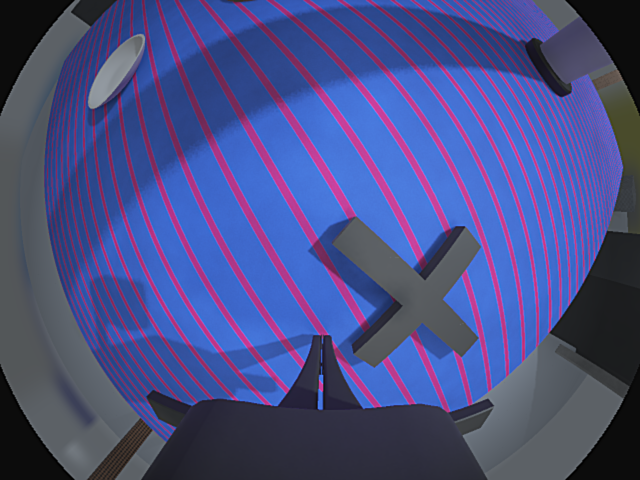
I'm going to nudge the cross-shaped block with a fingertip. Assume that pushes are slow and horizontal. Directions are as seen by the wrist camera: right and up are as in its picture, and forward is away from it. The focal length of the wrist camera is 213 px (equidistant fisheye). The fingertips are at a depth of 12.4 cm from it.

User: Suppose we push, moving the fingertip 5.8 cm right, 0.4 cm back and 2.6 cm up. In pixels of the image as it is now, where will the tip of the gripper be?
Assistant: [415, 295]

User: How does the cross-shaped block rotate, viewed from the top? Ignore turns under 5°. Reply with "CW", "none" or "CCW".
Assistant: none

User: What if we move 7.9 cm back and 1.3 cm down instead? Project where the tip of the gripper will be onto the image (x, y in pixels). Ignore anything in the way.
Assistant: [324, 459]

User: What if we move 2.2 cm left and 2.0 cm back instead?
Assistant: [282, 352]

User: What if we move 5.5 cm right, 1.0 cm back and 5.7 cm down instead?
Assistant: [398, 404]

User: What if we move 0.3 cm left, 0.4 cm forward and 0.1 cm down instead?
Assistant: [318, 335]

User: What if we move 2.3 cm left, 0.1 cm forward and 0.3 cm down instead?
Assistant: [286, 339]
